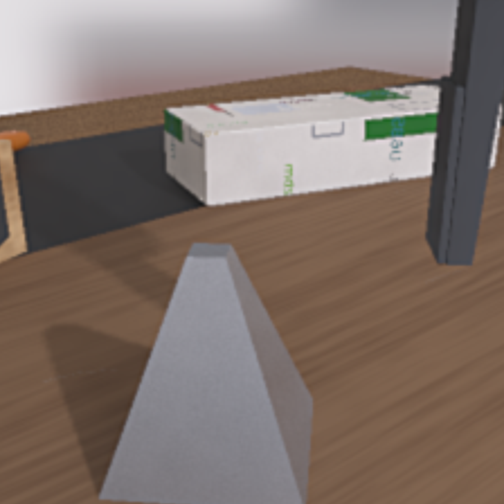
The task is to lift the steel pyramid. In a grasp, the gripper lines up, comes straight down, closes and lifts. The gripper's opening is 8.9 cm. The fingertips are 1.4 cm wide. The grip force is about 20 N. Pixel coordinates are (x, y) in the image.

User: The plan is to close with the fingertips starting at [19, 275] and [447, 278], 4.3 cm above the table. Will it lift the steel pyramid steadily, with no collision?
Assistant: Yes.
